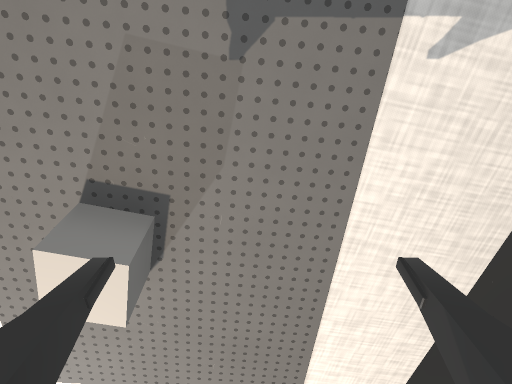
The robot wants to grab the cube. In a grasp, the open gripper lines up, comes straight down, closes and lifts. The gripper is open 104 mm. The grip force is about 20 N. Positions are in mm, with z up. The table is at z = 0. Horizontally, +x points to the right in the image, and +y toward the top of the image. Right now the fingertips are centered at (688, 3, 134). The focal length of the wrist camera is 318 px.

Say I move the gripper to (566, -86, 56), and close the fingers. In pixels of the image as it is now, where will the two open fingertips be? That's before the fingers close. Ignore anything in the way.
(12, 287) and (158, 287)

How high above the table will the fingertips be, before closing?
56 mm

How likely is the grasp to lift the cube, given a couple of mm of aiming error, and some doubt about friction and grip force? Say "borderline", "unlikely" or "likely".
likely
